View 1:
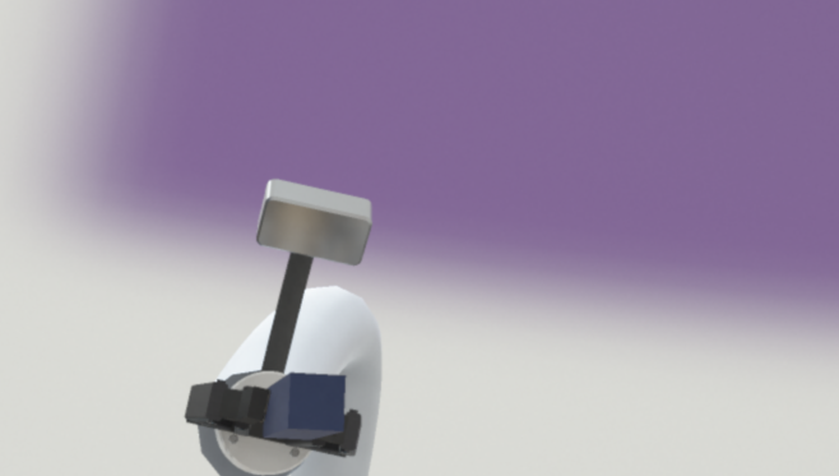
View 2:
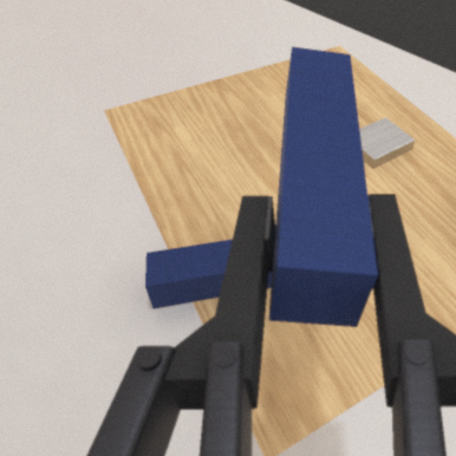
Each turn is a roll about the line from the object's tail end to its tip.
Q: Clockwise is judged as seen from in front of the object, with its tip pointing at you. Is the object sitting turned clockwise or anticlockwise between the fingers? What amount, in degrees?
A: anticlockwise, 9.5°

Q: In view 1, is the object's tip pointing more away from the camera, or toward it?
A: toward

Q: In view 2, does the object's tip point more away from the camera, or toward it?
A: away
